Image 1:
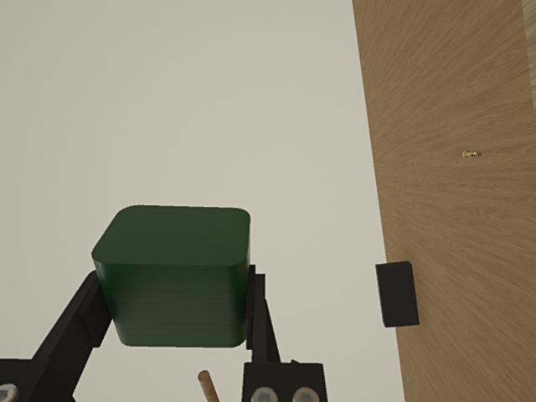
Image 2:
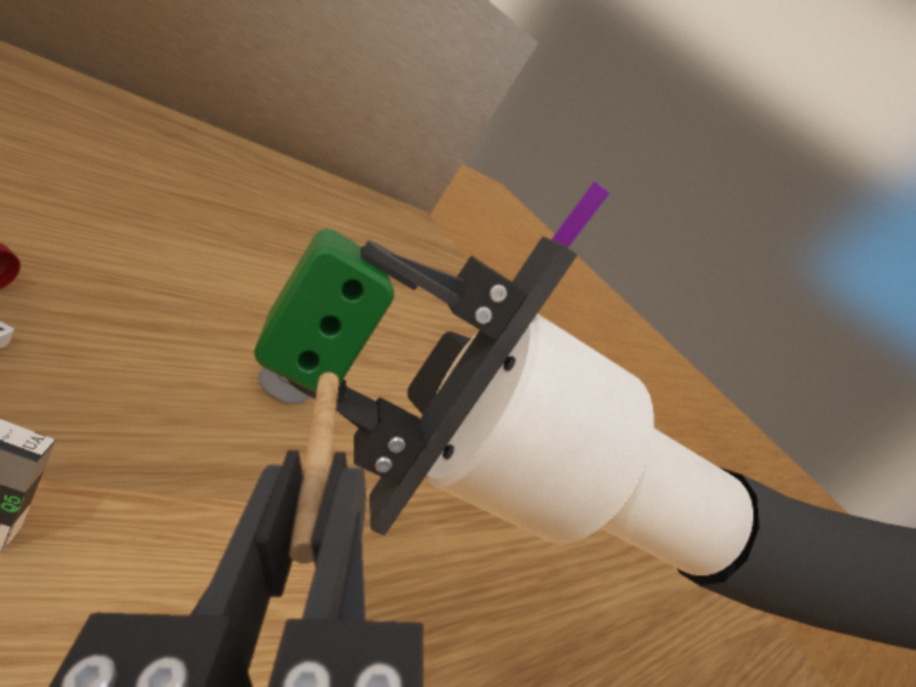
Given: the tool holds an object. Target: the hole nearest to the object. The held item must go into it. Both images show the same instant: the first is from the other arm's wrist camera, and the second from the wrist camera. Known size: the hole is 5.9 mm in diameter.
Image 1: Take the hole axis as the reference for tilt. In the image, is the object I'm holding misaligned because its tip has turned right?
No

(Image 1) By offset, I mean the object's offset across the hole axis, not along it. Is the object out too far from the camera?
No

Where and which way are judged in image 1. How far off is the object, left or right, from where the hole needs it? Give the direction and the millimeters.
2.6 mm right

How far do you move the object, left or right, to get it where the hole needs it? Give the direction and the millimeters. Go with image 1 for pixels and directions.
2.6 mm left

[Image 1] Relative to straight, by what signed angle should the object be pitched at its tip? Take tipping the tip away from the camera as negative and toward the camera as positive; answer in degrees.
+4°

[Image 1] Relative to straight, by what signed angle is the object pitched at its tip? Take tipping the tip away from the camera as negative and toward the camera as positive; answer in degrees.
-4°
